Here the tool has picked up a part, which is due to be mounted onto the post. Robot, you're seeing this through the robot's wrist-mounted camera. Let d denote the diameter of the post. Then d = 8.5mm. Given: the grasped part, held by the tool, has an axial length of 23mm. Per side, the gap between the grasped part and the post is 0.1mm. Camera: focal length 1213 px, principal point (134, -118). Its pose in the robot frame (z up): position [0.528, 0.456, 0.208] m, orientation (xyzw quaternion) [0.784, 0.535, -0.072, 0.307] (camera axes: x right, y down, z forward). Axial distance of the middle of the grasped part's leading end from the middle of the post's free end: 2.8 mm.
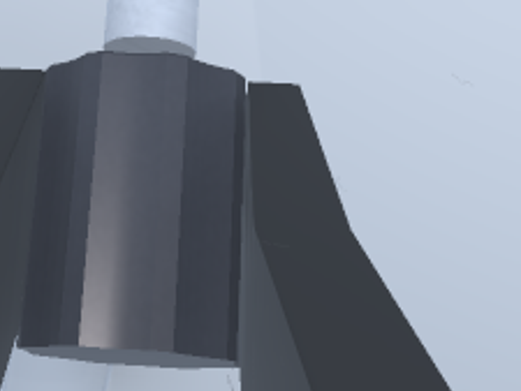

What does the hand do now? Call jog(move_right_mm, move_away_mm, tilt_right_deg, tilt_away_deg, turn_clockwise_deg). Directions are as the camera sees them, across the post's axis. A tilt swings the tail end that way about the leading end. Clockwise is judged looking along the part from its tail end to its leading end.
jog(0.0, 0.0, 0, 0, 0)
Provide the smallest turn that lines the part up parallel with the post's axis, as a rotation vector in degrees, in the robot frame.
[0, 0, 0]
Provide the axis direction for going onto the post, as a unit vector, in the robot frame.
[-0.68, 0.03, -0.74]
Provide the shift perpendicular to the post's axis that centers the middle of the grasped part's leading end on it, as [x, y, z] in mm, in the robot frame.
[0.0, 0.0, 0.0]
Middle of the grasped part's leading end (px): (147, 81)
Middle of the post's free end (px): (149, 51)
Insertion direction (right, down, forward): [0.07, -0.90, 0.43]
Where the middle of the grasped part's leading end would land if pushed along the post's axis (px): (149, 51)
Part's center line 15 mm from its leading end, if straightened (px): (136, 252)
